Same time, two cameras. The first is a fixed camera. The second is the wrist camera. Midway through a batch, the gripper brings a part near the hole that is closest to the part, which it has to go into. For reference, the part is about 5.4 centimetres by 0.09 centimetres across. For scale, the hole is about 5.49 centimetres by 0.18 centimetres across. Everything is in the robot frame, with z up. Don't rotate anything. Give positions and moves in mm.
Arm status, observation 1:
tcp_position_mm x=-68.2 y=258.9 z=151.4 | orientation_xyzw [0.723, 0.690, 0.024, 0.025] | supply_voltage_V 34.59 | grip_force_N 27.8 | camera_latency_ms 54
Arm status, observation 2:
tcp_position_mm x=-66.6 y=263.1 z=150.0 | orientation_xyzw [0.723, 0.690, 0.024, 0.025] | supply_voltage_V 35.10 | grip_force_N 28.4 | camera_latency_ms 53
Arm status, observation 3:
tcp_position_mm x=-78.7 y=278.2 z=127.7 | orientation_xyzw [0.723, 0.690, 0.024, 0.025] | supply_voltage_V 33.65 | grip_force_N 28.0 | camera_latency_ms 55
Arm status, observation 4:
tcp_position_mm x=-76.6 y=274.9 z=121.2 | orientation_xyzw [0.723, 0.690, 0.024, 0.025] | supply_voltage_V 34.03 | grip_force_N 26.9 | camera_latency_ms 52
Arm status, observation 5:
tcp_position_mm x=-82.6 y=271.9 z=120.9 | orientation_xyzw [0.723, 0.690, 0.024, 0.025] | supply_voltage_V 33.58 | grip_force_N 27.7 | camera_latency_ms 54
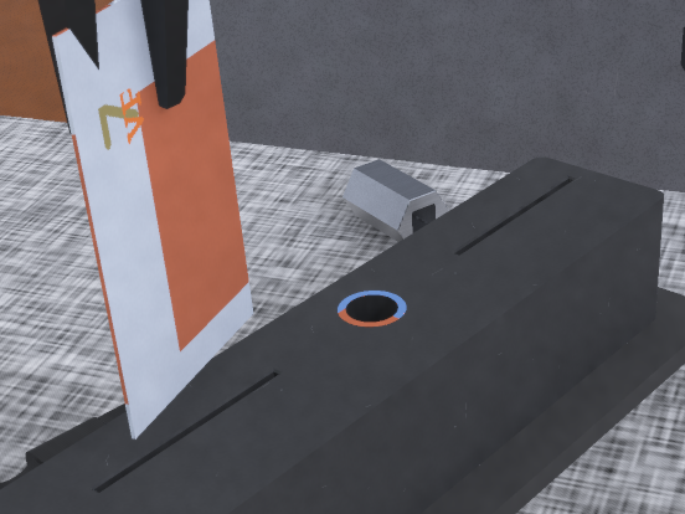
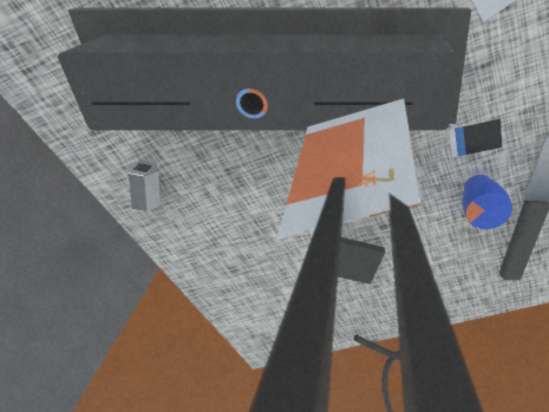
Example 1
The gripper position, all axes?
x=-82.6 y=271.9 z=120.9

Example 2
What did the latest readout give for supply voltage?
33.58 V

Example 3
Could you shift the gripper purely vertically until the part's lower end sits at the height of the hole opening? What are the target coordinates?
x=-82.6 y=271.9 z=109.1

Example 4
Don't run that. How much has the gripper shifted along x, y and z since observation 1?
x=-14.4 y=13.0 z=-30.5
